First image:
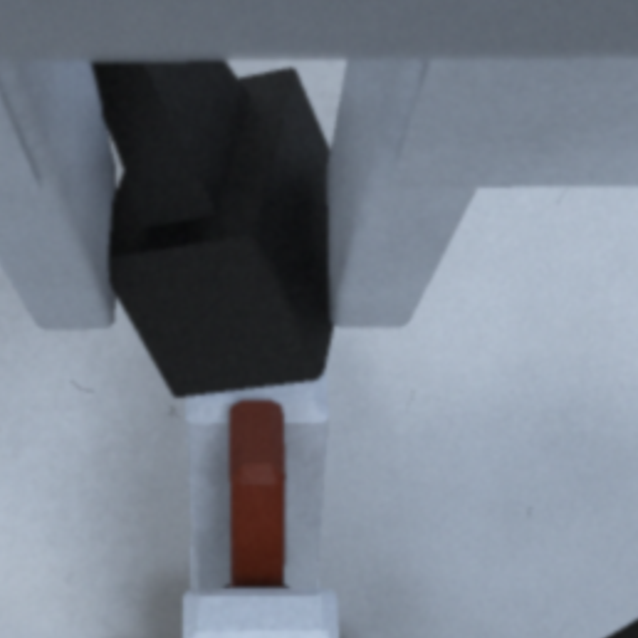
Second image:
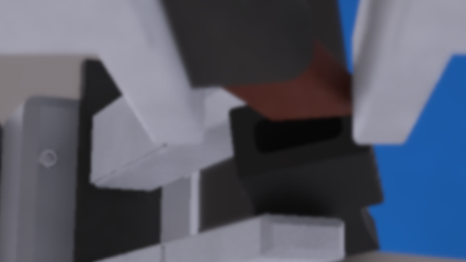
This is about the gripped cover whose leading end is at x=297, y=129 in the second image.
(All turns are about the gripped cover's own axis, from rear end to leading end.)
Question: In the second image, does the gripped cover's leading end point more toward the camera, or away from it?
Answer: toward
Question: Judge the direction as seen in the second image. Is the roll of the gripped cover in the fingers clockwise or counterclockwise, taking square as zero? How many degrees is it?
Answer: counterclockwise, 12°
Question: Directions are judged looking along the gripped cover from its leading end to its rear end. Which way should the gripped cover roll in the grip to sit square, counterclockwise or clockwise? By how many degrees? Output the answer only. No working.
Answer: clockwise, 12°
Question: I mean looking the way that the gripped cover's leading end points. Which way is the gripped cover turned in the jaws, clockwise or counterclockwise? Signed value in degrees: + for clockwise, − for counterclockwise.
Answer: 12
